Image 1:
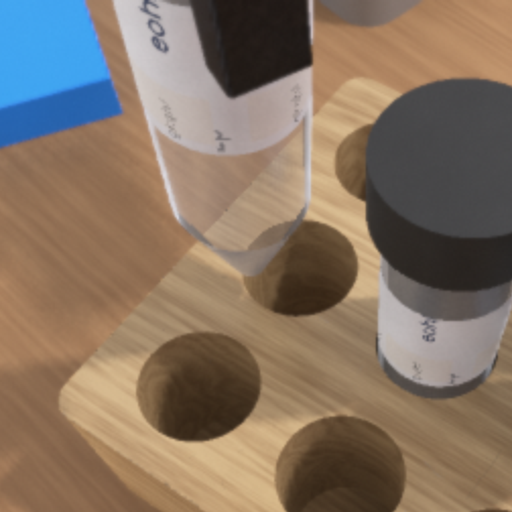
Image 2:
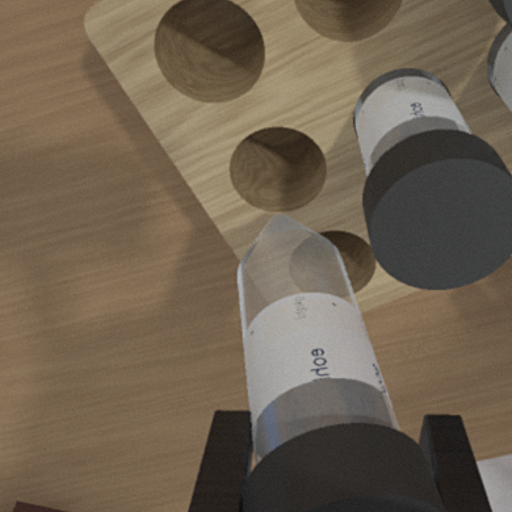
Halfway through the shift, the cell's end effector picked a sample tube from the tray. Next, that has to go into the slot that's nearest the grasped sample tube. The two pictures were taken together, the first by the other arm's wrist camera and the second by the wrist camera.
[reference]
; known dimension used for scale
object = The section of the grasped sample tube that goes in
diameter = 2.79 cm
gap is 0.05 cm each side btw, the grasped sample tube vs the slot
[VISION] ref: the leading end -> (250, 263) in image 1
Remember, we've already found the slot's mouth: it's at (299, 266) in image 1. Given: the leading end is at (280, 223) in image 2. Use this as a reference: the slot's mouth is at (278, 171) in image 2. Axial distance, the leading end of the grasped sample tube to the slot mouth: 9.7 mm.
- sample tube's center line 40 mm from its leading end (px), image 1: (232, 133)
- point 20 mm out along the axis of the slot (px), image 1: (292, 208)
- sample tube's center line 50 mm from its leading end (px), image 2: (304, 338)
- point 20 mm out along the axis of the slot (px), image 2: (278, 207)
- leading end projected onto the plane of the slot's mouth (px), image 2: (280, 206)
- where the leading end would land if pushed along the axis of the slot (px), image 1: (256, 288)
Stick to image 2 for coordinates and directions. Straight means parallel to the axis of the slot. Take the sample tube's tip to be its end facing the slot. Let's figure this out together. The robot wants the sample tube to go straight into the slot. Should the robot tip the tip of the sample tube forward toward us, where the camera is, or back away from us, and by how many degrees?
Forward toward us, 2 degrees.
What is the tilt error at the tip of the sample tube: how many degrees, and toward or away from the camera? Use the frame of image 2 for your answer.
2° away from the camera
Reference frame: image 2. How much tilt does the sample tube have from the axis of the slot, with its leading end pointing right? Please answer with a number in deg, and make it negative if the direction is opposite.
-6
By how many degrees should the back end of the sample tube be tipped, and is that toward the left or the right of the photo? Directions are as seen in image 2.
6°, toward the left.
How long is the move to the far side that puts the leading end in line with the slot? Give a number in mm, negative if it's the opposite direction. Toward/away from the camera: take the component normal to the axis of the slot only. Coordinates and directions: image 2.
-12.3
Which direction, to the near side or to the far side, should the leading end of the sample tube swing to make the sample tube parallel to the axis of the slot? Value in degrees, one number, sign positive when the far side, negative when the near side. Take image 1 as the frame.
-5
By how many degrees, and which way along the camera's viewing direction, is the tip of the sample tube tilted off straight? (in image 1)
5° away from the camera
